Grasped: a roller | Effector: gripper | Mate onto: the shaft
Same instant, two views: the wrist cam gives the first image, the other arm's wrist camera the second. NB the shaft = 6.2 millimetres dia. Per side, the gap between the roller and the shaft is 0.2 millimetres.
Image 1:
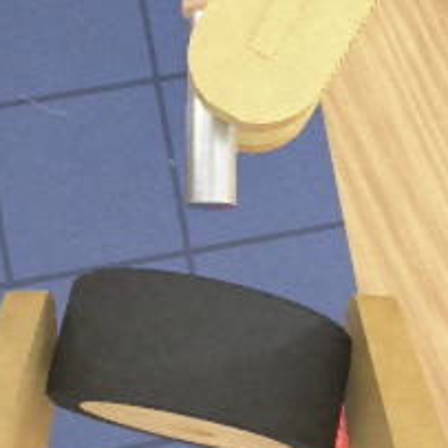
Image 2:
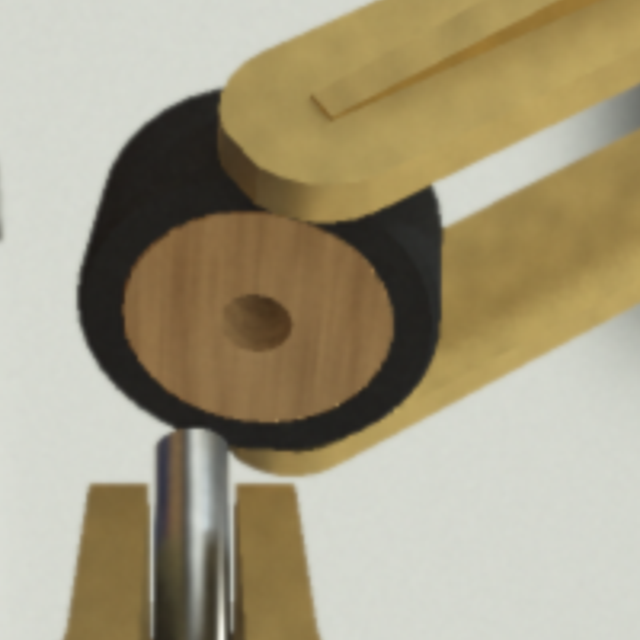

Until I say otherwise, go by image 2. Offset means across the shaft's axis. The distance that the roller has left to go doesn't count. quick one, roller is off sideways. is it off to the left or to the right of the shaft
to the right

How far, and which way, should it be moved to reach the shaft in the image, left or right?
5.7 mm left

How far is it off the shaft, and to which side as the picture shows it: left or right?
5.7 mm to the right

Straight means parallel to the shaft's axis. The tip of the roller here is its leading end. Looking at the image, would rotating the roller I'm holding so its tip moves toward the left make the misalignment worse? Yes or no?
Yes

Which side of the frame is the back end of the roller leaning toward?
Right

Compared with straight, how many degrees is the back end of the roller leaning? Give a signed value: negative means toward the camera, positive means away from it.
+12°

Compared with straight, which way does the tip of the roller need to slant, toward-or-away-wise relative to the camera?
Away from the camera
